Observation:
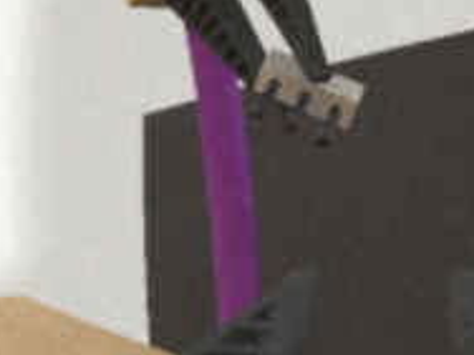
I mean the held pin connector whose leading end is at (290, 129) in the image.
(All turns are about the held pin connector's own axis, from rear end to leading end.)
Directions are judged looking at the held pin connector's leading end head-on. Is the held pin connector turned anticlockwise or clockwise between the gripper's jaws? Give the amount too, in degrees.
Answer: Anticlockwise, 15 deg

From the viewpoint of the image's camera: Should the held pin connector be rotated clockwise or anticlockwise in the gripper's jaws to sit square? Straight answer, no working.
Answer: Clockwise

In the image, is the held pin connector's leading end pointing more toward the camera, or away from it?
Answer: Toward

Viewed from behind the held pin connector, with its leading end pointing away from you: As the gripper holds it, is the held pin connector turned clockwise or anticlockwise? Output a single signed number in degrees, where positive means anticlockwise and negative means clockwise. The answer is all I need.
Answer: -15
